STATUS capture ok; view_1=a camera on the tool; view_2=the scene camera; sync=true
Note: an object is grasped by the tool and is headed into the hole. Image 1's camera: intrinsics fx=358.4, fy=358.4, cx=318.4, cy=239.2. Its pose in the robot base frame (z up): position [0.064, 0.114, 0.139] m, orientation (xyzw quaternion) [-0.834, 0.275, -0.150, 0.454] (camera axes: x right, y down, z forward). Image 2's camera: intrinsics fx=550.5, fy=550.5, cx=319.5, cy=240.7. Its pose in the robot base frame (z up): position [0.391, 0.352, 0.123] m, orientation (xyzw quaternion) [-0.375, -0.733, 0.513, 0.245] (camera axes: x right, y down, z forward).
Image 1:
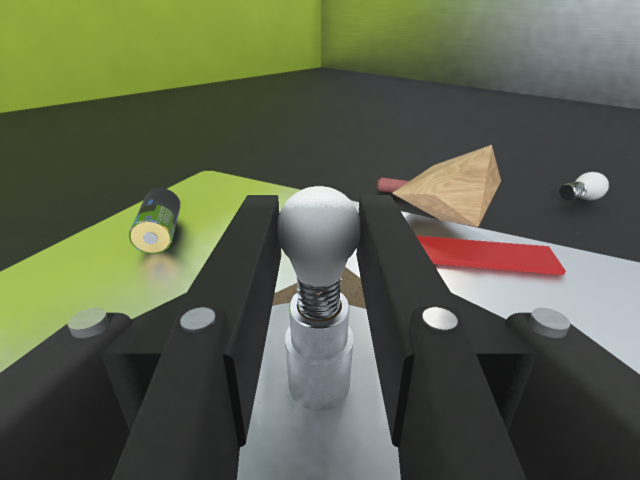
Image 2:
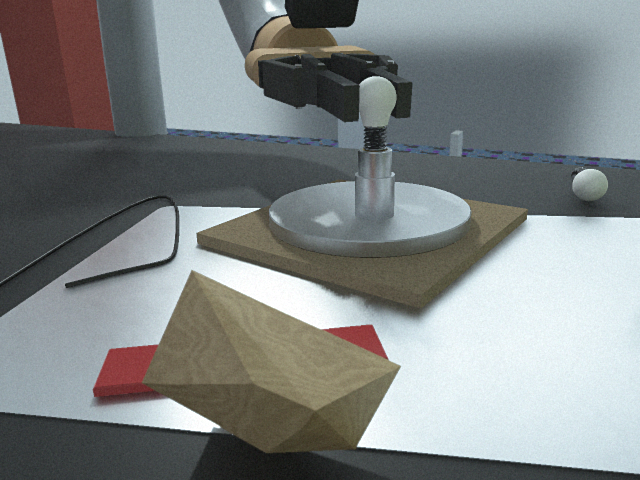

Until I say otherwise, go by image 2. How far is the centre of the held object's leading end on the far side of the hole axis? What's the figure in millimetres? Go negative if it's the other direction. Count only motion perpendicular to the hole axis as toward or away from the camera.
0
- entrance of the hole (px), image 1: (319, 304)
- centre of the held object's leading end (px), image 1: (318, 305)
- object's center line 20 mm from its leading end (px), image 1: (318, 255)
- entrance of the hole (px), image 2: (375, 149)
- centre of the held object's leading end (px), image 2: (375, 148)
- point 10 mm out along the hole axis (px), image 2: (375, 132)
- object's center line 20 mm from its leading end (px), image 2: (375, 114)
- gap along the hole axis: 0 mm
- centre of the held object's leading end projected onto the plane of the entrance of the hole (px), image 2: (375, 149)
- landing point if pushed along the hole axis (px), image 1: (318, 305)
